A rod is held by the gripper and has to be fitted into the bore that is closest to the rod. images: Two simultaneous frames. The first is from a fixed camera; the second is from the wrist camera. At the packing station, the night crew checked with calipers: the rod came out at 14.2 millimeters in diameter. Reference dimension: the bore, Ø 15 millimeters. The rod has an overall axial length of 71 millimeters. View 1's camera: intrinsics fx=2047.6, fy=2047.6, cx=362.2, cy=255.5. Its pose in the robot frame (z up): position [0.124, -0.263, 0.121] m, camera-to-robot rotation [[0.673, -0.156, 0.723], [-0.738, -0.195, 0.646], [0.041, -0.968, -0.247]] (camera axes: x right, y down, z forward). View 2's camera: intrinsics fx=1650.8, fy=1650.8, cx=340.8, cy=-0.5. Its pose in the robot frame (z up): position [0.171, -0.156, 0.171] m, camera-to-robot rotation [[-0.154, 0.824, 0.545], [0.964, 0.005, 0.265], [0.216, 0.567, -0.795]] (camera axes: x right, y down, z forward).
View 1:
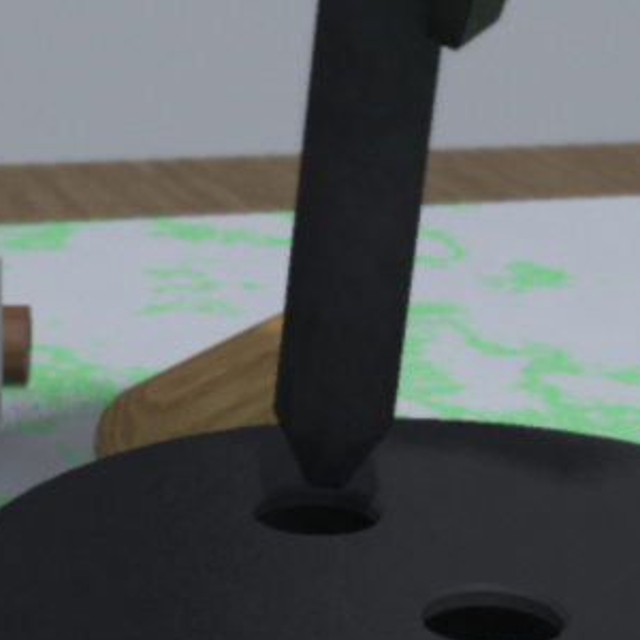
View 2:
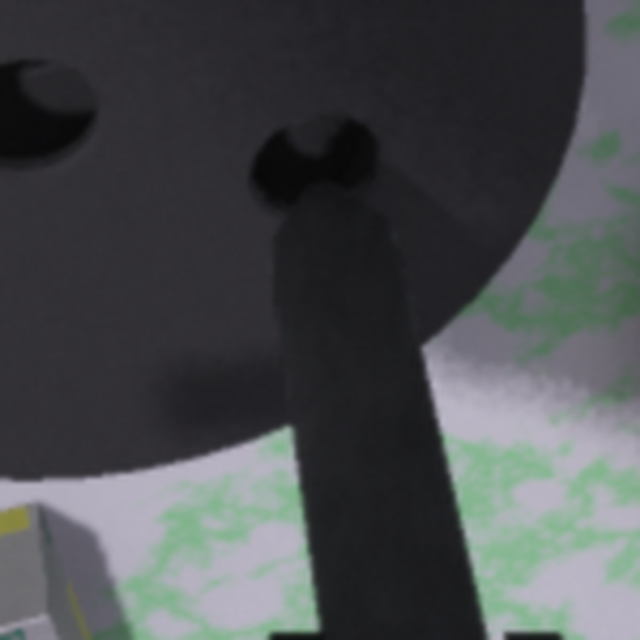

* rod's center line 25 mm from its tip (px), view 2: (354, 366)
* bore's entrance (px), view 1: (316, 509)
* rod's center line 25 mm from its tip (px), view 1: (349, 280)
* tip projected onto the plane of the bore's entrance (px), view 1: (324, 505)
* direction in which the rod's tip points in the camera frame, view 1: [-0.11, 0.95, 0.29]
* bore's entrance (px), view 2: (318, 169)
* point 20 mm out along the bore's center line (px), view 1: (322, 346)
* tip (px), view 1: (325, 481)
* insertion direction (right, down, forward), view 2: [-0.22, -0.57, 0.80]
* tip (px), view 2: (323, 197)
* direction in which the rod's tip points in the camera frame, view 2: [-0.13, -0.58, 0.80]
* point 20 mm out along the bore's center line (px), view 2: (357, 294)

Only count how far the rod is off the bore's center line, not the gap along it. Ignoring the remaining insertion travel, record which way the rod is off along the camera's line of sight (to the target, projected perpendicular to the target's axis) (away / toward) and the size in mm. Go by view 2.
Away, 2 mm

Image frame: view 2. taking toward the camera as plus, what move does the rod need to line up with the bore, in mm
+2 mm
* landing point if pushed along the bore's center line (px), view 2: (317, 180)

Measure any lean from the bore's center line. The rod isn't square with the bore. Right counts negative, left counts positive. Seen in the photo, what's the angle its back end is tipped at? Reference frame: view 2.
5°
